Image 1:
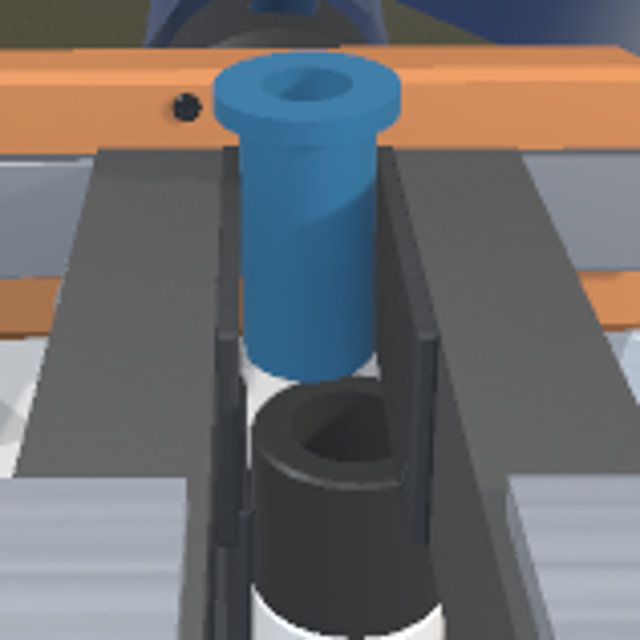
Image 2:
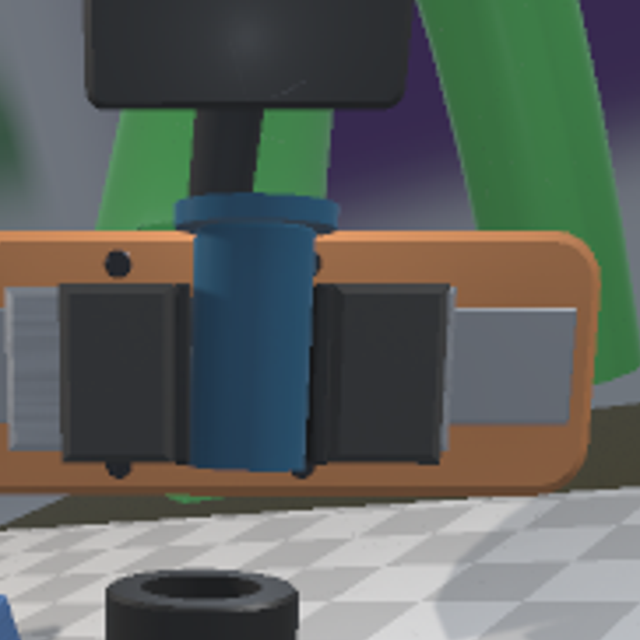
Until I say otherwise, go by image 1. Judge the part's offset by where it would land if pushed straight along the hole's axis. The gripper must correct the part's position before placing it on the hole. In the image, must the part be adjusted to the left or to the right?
To the right
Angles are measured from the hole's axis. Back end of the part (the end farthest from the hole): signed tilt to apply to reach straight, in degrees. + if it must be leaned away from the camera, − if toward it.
2.6°
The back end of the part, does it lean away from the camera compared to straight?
No
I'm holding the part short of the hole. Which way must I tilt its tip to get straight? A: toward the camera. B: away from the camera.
A
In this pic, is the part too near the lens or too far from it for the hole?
Too near
